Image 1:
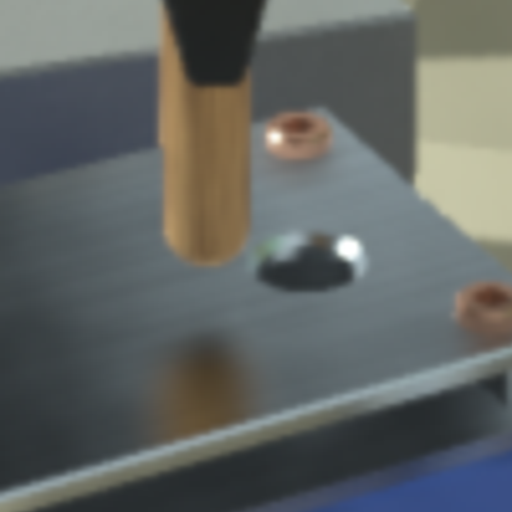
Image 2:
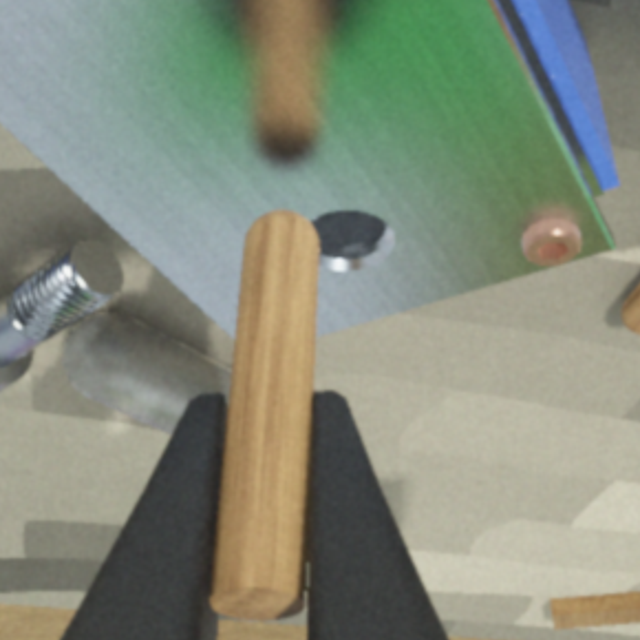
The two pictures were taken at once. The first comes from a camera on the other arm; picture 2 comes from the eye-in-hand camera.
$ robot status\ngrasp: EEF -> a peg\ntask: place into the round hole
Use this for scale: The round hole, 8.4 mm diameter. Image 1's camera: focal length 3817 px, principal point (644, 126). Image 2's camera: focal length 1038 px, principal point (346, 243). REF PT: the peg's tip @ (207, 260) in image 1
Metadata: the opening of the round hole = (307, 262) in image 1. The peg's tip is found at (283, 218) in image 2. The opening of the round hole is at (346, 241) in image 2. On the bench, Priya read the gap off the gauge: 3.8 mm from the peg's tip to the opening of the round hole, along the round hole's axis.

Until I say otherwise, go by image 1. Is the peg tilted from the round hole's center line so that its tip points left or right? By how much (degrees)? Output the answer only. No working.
0 degrees
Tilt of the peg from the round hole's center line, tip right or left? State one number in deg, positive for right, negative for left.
0
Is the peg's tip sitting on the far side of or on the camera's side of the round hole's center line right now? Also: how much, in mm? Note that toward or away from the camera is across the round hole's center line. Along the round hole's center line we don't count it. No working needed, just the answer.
camera's side, 6.1 mm
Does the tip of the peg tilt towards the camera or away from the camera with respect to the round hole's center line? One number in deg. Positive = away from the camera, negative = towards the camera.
1
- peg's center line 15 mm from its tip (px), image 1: (206, 101)
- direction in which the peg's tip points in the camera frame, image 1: [-0.05, 0.87, 0.49]
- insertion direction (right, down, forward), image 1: [-0.04, 0.88, 0.47]
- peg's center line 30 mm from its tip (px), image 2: (263, 516)
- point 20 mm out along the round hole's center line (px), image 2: (348, 410)
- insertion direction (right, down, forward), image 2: [-0.01, -0.78, 0.62]
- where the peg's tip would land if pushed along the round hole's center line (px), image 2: (284, 188)
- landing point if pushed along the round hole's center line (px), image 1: (207, 300)
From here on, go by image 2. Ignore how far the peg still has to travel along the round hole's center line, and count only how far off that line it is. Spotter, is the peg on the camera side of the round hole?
Yes
